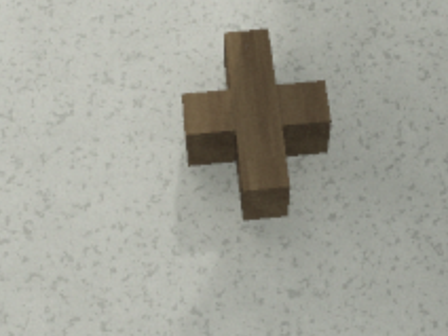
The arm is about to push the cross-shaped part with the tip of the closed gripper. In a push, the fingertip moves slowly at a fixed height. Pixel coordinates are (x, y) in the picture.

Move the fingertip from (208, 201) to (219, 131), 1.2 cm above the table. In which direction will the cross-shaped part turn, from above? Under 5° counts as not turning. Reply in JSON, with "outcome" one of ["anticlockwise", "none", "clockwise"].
{"outcome": "clockwise"}
